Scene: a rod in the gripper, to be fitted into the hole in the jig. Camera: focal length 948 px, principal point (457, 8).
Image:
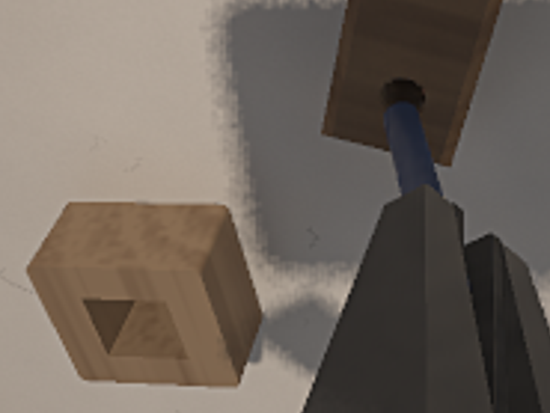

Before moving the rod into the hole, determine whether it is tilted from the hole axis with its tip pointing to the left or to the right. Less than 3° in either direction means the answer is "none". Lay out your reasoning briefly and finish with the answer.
Tip at (400, 117)
10 mm back along its center line: (414, 167)
If it were straight, that would be at (386, 172)
The difference has a component of 26.1 px to the right
At about 8.51 px/mm, that's 26.1 / 8.51 = 3.1 mm
Its tail end leans asin(3.1 / 10) = 18° that way, so its tip points to the left
Answer: Left

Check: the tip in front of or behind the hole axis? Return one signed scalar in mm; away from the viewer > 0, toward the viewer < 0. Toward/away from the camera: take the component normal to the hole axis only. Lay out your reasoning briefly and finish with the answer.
Tip at (400, 117), hole at (403, 97)
Gap along the axis ≈ 2.0 mm
Pushed straight in, it lands at (403, 107)
Its miss has a component of 9.4 px away from the viewer
Scale that way ≈ 5.98 px/mm
Offset = 9.4 / 5.98 = 1.6 mm
Answer: 1.6

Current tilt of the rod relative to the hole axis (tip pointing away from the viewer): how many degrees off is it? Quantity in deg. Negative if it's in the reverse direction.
8

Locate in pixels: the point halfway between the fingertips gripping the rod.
(457, 228)

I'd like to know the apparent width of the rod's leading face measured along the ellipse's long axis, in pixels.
36 px

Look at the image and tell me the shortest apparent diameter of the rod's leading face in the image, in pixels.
29 px

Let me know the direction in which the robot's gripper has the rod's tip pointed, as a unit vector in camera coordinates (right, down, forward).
[-0.21, -0.49, 0.84]
